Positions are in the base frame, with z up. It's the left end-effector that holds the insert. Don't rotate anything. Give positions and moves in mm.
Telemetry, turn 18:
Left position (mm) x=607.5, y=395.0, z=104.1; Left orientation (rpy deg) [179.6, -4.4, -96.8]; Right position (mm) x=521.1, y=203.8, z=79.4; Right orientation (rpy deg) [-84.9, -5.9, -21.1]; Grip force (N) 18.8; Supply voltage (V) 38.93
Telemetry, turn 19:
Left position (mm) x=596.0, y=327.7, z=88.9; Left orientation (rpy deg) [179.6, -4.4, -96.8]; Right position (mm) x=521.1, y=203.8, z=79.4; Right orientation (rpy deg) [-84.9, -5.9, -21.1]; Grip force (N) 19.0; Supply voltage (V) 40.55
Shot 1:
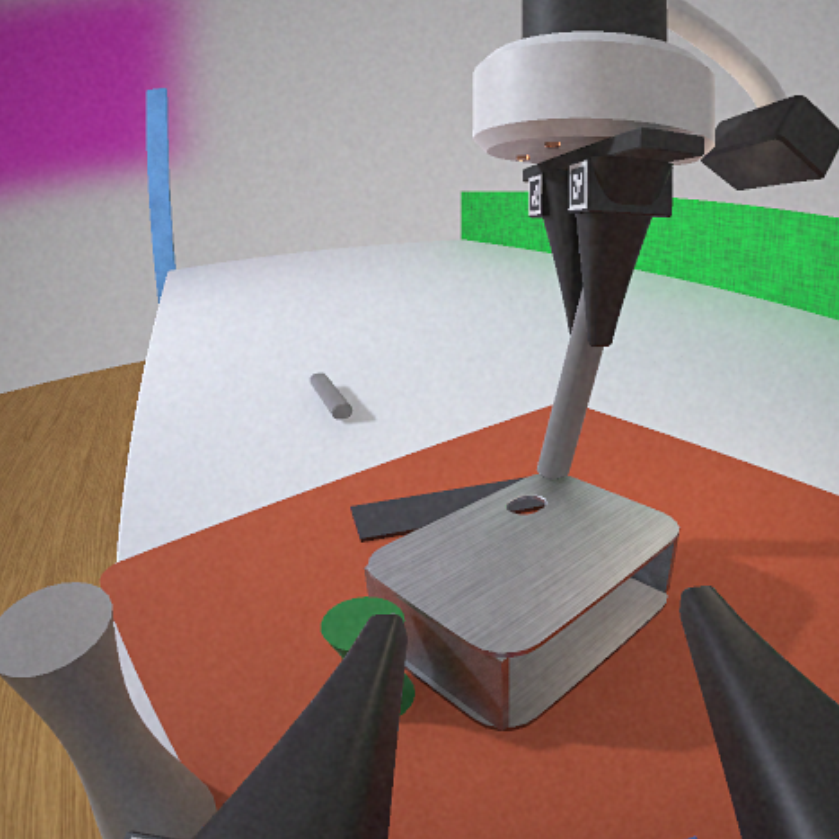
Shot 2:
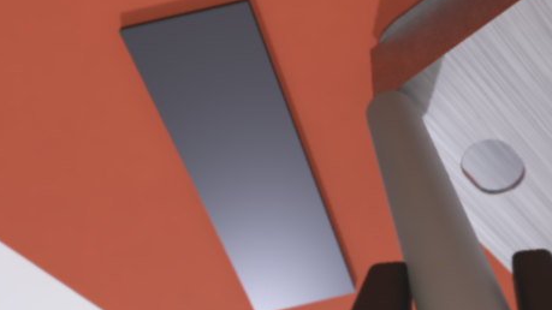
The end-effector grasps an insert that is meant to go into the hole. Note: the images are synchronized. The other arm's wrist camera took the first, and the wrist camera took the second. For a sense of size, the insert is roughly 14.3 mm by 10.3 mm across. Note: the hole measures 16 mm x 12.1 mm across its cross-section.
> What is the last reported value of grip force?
19.0 N
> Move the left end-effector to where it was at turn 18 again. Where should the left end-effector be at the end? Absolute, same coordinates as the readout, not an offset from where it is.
x=607.5, y=395.0, z=104.1
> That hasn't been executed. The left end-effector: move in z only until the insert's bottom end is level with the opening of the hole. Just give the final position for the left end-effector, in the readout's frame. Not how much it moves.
x=596.0, y=327.7, z=87.7
